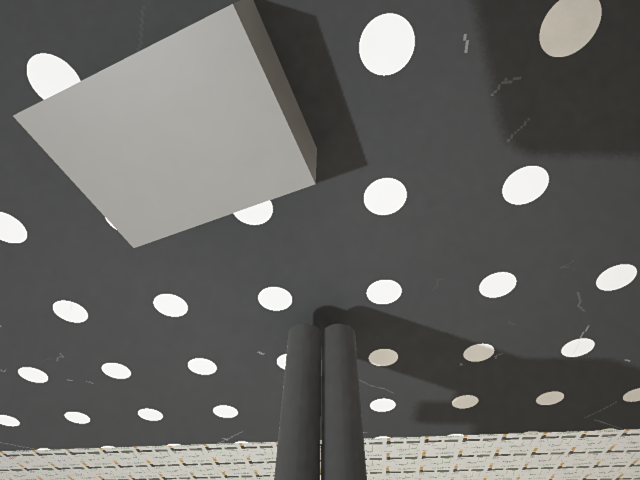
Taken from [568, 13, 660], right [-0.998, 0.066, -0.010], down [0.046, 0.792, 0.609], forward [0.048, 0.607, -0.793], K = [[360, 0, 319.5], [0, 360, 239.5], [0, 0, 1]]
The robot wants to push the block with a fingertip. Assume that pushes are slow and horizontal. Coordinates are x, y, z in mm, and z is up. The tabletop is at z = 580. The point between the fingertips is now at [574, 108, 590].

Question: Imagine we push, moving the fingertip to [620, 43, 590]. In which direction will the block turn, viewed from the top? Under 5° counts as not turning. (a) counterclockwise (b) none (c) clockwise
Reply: c
